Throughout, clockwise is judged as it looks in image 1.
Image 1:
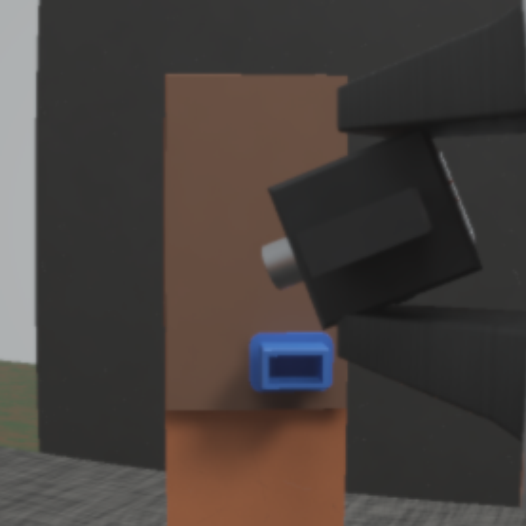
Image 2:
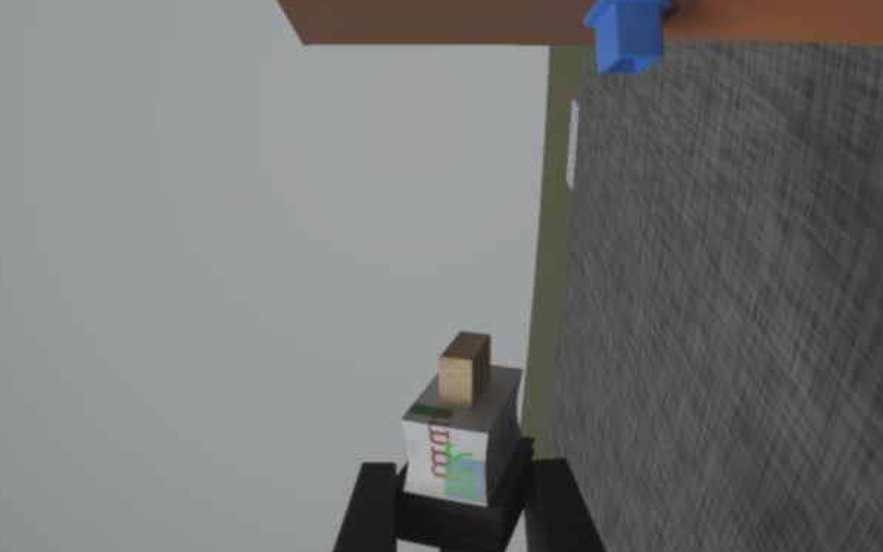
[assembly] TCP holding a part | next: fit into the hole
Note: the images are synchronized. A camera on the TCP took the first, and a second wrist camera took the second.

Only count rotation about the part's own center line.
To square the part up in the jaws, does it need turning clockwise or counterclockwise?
clockwise

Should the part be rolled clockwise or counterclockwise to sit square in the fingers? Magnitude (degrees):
clockwise, 21.5 deg
